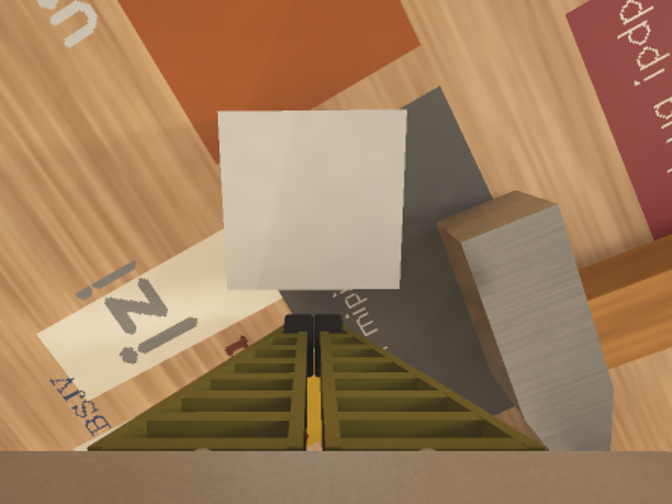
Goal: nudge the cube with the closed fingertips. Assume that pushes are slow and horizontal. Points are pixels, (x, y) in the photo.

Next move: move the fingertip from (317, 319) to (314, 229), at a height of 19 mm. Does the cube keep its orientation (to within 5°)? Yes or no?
Yes
